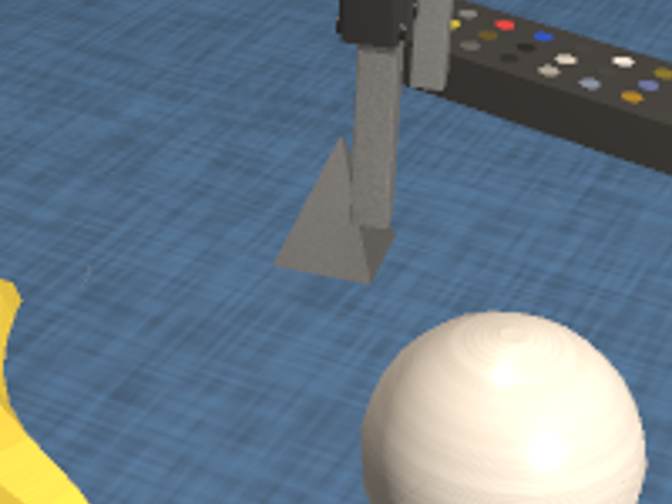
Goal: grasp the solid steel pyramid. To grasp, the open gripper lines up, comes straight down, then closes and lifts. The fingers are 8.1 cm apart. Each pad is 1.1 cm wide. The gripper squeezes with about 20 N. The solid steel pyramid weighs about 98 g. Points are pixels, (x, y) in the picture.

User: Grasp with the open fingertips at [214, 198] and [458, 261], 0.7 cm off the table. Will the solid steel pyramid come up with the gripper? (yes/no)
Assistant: yes
